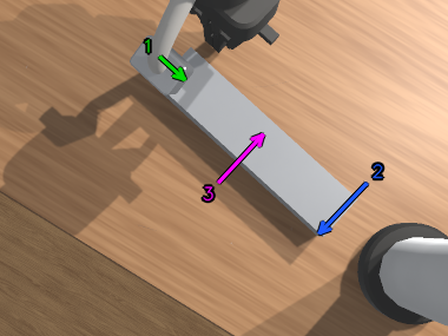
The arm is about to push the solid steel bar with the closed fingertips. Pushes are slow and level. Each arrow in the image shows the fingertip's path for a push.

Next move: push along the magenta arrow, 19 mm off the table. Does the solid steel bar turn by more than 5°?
No
